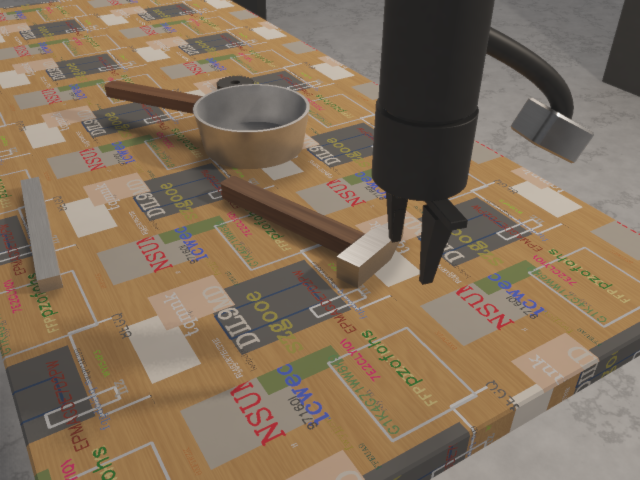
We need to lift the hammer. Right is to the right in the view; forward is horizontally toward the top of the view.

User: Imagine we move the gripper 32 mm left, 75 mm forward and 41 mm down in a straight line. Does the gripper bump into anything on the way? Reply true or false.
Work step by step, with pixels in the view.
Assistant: Path of the gripper's tip: (409, 260) to (354, 243)
Height above the table: 86 mm to 44 mm
Nothing is in the way.
Answer: false
